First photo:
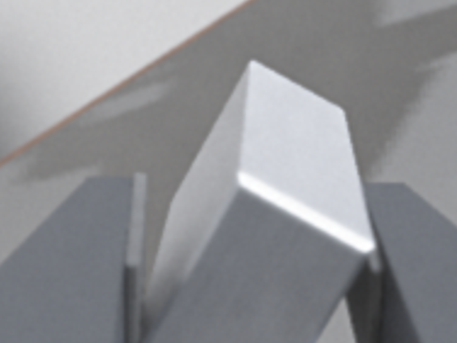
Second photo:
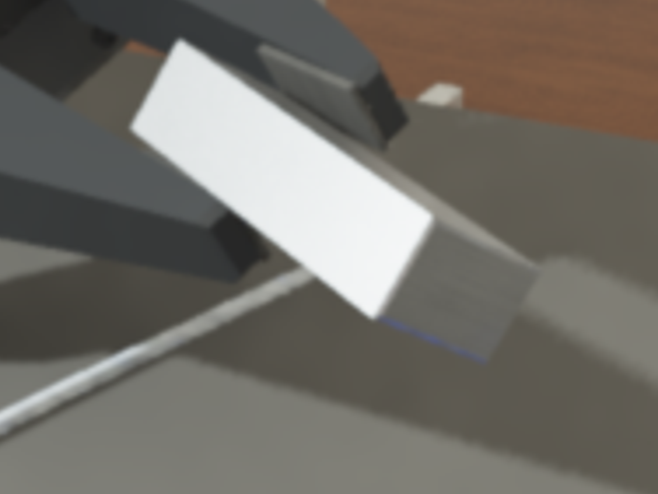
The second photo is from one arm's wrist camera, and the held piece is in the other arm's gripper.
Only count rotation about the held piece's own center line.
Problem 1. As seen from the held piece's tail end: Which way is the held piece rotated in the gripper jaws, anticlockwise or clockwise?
clockwise

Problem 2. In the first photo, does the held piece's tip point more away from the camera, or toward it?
away

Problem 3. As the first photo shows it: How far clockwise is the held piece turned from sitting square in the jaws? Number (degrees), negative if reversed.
+27
